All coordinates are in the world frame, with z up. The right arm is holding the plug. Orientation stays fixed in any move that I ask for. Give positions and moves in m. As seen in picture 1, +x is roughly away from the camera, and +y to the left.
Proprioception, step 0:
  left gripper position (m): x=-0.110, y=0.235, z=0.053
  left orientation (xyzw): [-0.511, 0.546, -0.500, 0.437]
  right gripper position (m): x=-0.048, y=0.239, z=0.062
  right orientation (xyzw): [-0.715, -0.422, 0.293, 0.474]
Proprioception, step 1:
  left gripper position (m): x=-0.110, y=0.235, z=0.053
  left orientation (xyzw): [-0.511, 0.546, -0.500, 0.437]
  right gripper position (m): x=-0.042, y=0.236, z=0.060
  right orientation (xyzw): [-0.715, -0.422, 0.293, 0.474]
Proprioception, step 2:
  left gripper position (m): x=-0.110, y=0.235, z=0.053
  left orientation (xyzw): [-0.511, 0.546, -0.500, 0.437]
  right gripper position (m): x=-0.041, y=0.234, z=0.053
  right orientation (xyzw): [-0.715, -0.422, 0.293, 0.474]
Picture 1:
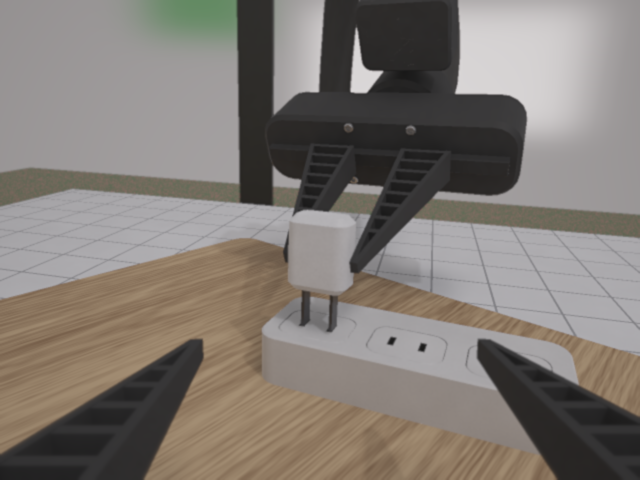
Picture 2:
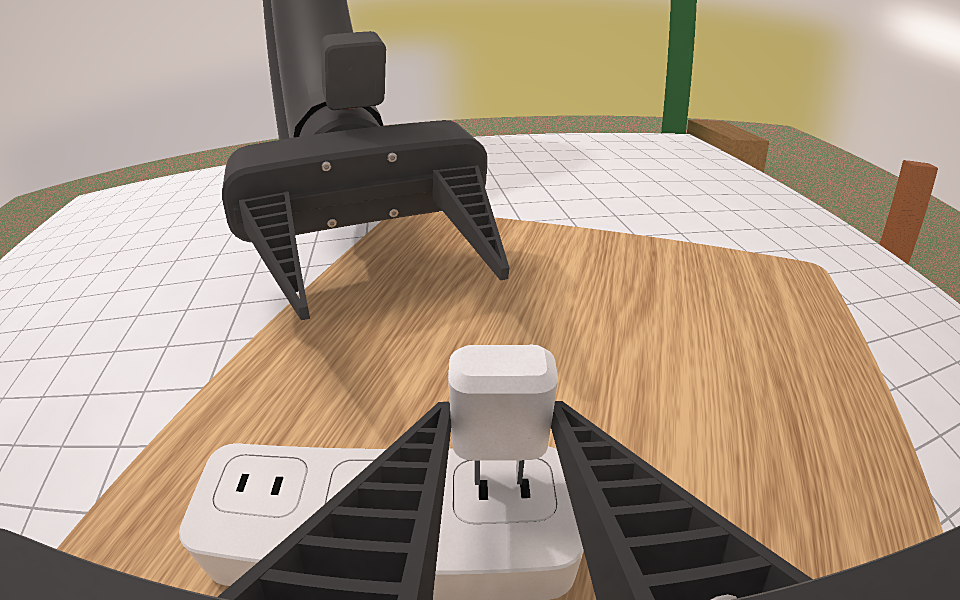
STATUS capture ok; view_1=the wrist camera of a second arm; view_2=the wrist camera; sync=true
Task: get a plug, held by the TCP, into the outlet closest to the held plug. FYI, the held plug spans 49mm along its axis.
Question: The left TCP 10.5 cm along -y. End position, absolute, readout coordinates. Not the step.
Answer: x=-0.110, y=0.130, z=0.053
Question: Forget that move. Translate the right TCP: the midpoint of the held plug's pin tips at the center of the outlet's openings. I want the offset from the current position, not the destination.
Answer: x=0.004, y=0.000, z=-0.002
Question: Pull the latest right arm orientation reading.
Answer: [-0.715, -0.422, 0.293, 0.474]
